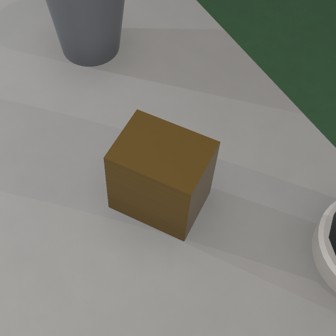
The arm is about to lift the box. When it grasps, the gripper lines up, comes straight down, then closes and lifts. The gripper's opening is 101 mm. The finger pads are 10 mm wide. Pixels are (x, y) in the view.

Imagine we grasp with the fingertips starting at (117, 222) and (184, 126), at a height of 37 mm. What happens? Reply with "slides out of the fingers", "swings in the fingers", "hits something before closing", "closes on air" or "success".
success
